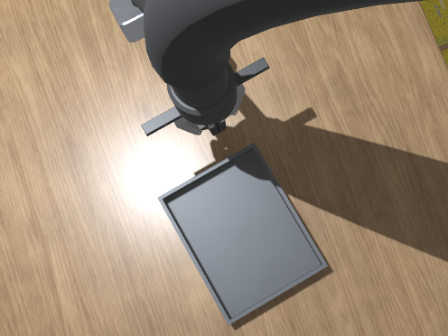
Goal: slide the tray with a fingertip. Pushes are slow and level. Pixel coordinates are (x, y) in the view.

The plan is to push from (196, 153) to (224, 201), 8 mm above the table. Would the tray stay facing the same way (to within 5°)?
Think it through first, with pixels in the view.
In the view, it goes mostly down.
The center of mass is at (242, 232).
The push's line passes through the center of mass.
Pushing down, through the center of mass, slides it with almost no turn.
Answer: Yes
